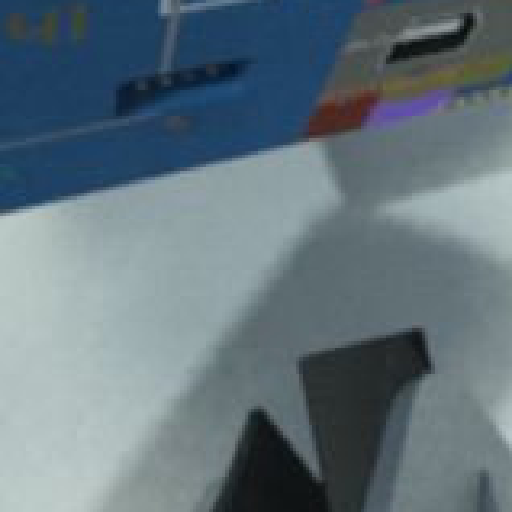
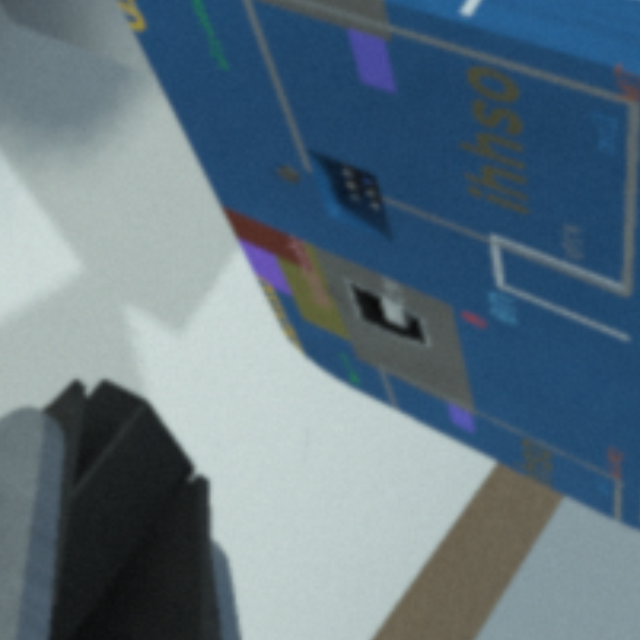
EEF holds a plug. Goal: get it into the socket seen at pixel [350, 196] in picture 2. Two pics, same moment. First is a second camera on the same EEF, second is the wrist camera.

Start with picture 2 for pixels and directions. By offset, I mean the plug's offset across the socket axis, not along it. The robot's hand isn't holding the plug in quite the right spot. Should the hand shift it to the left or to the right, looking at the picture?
It should shift it to the right.
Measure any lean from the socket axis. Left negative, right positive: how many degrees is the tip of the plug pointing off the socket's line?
5°
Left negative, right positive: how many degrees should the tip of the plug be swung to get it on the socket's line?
-5°
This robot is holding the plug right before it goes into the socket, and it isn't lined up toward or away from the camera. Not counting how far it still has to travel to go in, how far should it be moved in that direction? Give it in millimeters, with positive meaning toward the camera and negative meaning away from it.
+13 mm
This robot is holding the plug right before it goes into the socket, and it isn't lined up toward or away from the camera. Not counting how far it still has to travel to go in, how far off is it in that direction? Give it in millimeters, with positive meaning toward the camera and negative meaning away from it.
-13 mm
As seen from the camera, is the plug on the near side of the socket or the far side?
far
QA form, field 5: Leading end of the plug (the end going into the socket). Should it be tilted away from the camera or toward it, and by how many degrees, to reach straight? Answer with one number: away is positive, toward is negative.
-6°
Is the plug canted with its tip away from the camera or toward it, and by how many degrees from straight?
Tip away from the camera, 6°
